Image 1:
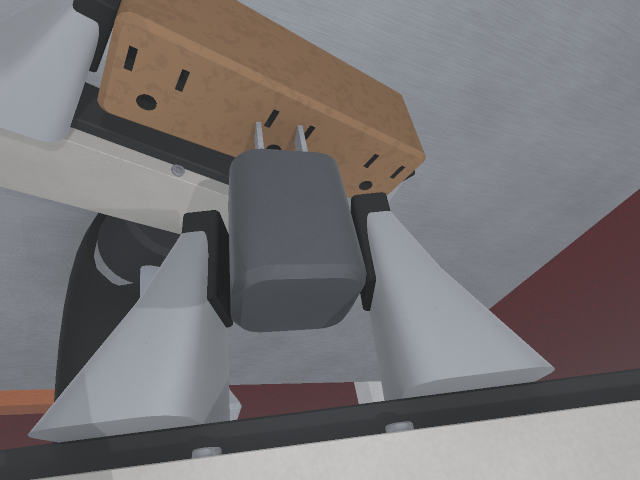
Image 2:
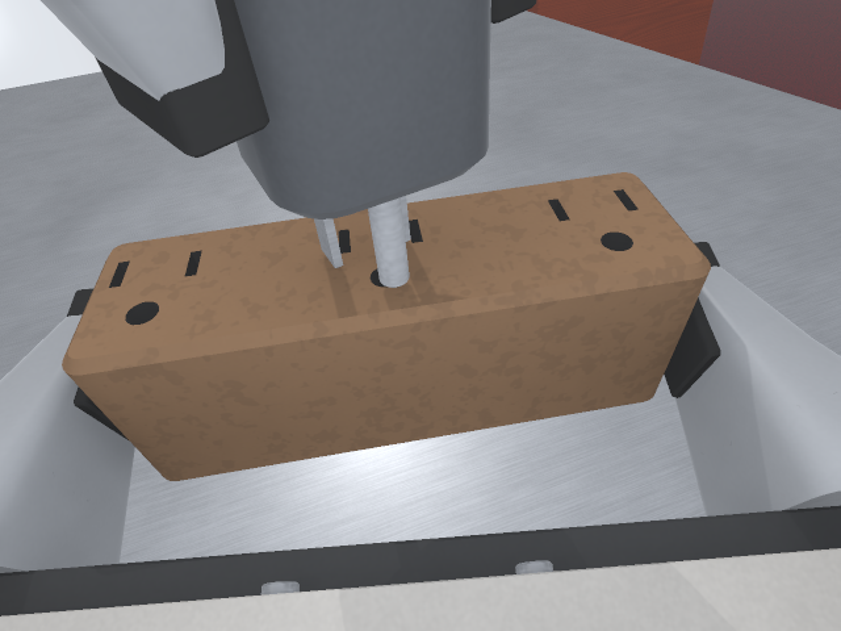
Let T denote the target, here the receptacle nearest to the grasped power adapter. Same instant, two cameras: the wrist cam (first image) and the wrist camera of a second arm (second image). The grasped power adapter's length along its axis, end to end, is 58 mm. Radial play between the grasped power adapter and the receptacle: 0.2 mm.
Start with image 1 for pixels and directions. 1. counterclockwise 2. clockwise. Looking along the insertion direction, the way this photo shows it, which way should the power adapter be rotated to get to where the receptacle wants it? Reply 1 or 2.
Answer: 2
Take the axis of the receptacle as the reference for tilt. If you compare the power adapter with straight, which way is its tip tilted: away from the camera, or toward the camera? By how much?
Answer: Away from the camera, 2 degrees
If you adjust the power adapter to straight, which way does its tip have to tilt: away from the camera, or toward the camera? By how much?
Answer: Toward the camera, 2 degrees
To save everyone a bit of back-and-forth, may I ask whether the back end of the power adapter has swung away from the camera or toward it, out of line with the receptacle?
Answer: Toward
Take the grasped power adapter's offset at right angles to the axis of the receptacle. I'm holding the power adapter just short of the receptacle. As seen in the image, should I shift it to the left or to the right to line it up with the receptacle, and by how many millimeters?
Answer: To the right, 2 mm
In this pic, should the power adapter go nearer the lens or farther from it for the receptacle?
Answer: Nearer
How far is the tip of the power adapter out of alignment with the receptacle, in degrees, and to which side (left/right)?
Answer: 2 degrees, left
